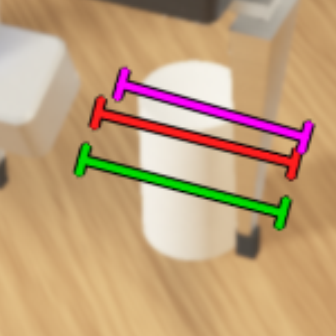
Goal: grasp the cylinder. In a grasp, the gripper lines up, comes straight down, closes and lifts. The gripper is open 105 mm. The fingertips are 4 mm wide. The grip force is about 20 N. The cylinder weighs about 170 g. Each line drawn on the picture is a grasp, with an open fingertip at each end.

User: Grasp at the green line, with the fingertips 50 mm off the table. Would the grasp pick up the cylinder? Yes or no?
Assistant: No
